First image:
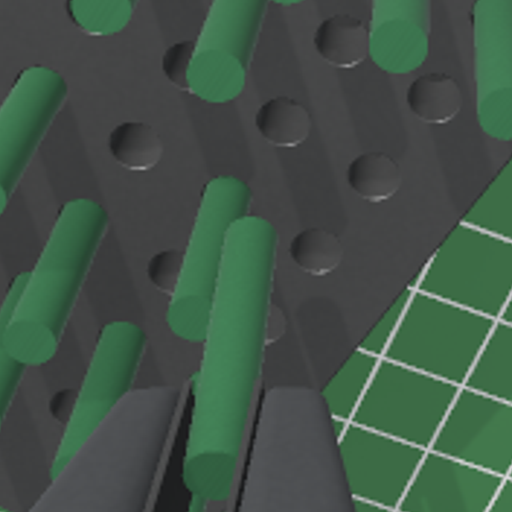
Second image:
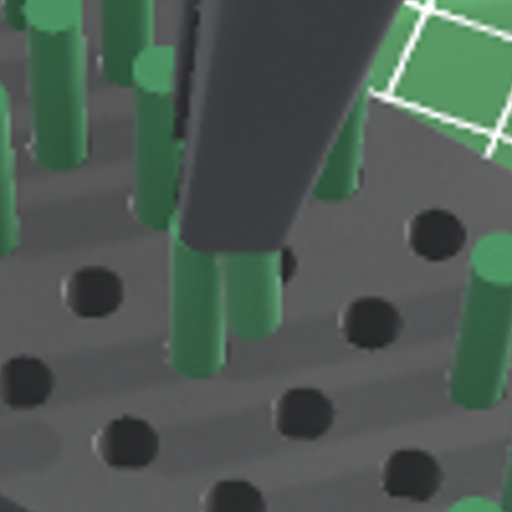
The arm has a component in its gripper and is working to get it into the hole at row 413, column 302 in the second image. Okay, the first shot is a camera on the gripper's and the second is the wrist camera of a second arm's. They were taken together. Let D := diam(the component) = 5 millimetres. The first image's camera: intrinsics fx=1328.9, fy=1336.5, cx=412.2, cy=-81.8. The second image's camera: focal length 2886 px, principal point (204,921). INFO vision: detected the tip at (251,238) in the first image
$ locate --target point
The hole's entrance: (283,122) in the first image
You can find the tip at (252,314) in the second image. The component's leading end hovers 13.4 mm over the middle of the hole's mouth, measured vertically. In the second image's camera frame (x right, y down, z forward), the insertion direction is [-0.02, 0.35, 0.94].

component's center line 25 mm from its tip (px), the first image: (220,443)
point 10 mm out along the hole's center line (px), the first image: (271,174)
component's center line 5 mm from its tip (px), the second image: (250,282)
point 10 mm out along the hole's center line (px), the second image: (308,352)
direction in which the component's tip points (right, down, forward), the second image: [0.05, 0.32, 0.95]
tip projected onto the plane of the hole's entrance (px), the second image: (247,397)
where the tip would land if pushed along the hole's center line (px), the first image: (269,163)
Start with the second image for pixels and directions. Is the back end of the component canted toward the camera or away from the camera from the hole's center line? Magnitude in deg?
toward, 2 degrees
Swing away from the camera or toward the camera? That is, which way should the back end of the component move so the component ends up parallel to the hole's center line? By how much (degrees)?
away, 2 degrees
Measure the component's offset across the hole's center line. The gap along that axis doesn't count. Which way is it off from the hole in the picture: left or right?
Left
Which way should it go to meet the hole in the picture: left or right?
Right
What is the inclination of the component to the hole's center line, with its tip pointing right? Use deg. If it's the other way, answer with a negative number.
4
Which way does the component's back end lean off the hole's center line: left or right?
left
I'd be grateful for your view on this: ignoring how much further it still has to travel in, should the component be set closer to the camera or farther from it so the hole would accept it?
closer
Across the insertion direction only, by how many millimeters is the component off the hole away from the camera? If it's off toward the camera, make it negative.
+1.2 mm
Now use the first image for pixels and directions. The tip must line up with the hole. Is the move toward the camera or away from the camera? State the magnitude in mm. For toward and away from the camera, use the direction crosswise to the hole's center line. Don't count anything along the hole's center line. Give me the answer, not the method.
toward, 5.1 mm
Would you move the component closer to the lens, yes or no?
Yes
